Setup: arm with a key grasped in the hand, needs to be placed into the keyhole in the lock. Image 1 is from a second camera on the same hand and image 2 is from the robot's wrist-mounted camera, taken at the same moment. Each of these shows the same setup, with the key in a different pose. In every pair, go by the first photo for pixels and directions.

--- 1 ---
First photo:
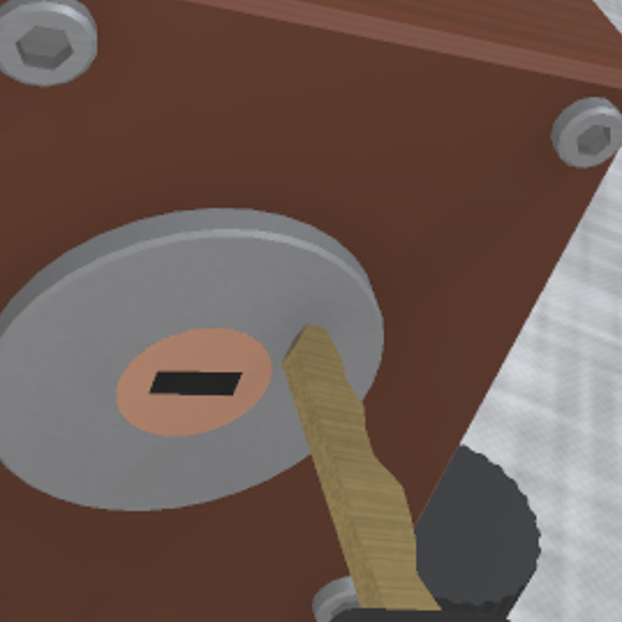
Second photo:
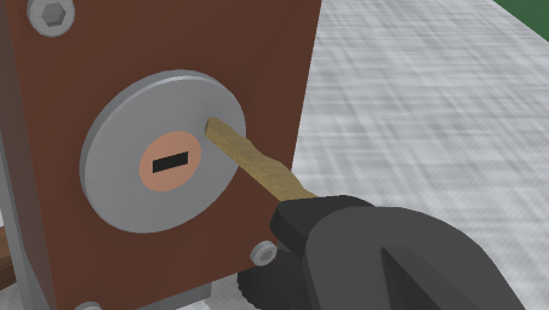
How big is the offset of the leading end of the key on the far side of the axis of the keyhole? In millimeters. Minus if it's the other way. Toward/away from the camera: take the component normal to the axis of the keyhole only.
-2
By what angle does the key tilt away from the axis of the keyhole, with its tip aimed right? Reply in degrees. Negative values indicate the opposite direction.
-3
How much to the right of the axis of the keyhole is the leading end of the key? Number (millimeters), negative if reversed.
9
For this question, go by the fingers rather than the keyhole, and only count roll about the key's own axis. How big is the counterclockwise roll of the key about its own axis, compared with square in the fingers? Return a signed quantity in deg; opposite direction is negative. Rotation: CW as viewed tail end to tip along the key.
-17
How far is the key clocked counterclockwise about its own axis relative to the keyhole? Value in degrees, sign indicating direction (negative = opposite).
-17
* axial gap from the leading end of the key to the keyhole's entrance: 0 mm

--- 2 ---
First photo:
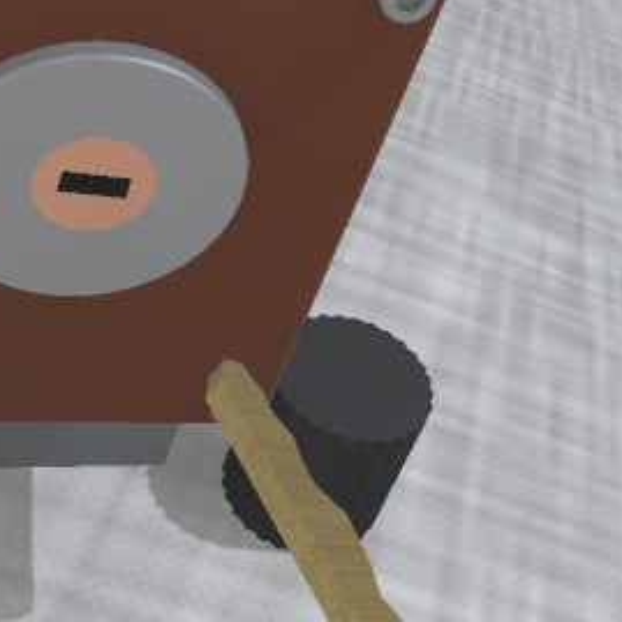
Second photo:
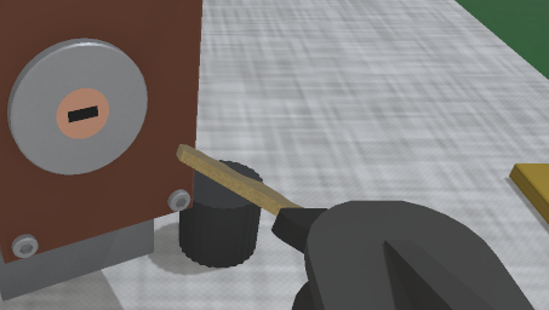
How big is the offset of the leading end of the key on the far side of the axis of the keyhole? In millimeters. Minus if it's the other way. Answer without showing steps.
-6
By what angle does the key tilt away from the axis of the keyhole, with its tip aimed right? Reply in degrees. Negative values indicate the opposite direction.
-15
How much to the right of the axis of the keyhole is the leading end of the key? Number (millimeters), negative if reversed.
9
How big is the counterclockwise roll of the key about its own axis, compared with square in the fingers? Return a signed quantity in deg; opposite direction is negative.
-27
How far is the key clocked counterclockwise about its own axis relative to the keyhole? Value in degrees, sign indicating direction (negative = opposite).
-27
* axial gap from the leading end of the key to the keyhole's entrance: 34 mm

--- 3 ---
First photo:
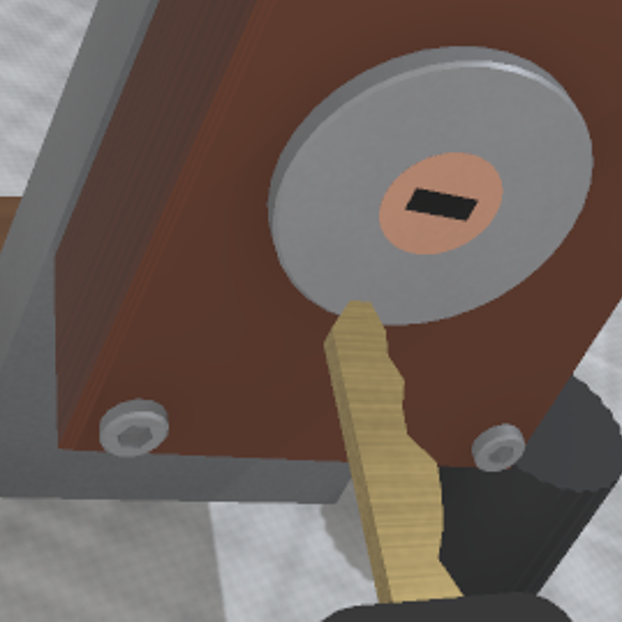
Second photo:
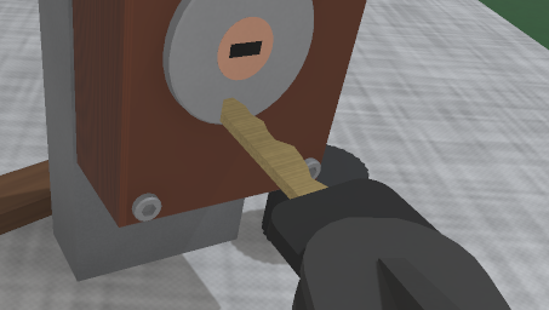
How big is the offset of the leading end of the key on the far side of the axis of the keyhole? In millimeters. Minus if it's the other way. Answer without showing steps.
-4
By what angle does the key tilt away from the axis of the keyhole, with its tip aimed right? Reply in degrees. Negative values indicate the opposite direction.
4
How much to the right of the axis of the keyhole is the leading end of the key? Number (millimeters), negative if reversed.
-10
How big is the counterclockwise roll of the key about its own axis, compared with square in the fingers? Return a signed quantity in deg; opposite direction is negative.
0
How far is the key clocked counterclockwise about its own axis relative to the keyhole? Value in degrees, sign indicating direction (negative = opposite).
4
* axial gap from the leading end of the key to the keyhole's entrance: 11 mm

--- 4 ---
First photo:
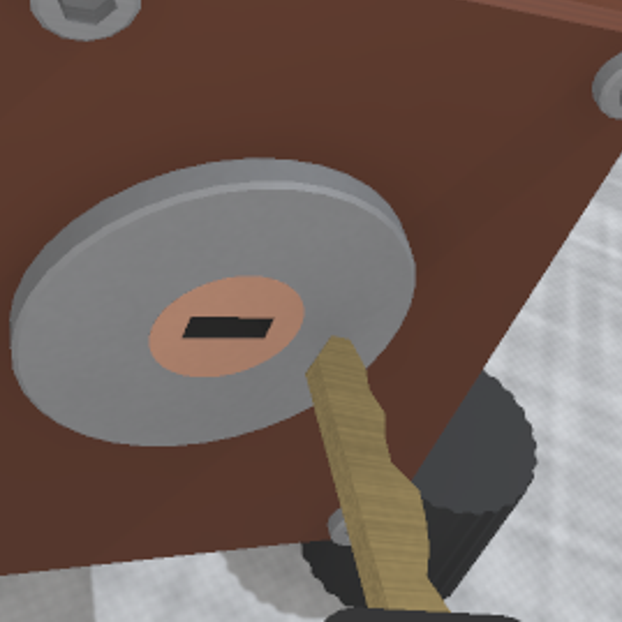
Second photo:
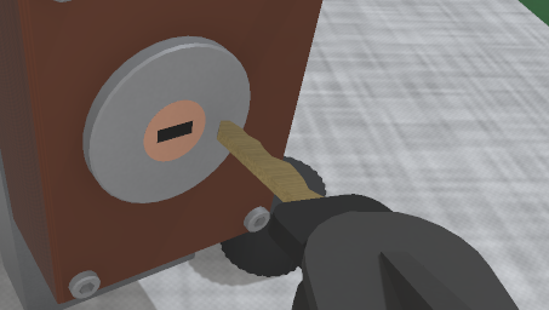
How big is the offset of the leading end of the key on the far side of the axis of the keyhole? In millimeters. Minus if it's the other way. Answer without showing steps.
5
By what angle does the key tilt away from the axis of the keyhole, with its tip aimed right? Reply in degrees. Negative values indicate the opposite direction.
0
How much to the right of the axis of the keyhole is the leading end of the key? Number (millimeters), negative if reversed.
8
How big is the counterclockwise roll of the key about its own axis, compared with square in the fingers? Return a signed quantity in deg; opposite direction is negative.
-12
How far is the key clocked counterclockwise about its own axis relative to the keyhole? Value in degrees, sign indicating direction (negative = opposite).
-12
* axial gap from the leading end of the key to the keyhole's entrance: 1 mm
